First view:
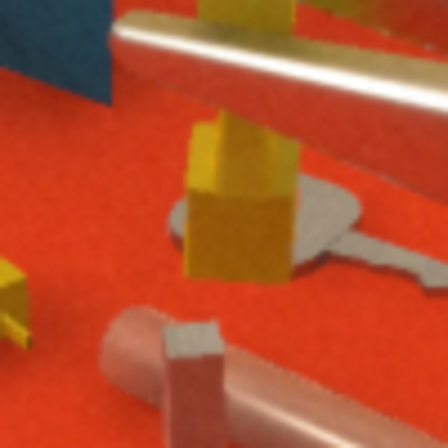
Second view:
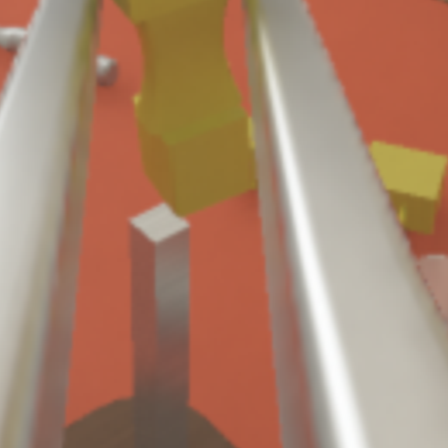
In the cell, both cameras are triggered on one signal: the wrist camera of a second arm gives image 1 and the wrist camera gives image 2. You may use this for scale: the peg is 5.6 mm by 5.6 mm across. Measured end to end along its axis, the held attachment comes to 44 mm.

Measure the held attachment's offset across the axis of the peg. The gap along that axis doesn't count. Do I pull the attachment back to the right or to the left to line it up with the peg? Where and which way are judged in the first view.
left
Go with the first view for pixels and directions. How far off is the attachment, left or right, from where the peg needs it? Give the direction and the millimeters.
5 mm right
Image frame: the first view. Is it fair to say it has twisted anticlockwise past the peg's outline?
No
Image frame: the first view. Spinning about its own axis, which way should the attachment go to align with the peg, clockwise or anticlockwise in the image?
It should go anticlockwise.
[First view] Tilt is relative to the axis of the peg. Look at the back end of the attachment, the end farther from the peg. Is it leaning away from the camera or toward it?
Toward it
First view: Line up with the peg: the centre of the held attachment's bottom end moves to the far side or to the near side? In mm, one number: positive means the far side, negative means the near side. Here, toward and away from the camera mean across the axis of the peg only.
-3
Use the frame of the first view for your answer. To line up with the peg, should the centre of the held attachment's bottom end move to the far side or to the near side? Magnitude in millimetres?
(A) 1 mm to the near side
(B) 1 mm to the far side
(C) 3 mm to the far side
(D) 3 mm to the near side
D
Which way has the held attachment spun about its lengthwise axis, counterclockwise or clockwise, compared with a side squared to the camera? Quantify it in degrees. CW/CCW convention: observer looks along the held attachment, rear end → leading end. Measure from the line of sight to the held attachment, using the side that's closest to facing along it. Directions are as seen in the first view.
3 deg clockwise
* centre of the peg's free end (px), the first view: (193,339)
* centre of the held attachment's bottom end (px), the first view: (241,249)
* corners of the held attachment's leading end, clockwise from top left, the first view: (192,213), (296,219), (291,287), (183,280)
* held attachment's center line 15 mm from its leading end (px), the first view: (245,130)
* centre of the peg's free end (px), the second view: (159,222)
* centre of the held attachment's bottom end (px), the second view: (197,179)
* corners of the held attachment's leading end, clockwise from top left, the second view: (141,170), (215,141), (255,189), (177,221)
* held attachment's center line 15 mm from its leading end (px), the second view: (186,83)
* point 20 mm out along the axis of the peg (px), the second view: (158,92)
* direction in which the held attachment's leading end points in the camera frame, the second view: [0.09, 0.85, 0.52]
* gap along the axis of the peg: 9 mm
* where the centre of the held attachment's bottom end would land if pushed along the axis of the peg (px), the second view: (196,237)
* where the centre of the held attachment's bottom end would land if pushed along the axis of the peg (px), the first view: (241,323)
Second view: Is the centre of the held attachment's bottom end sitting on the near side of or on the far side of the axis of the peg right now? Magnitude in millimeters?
3 mm to the near side
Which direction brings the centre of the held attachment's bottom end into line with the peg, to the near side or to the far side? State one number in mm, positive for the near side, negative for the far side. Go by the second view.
-3
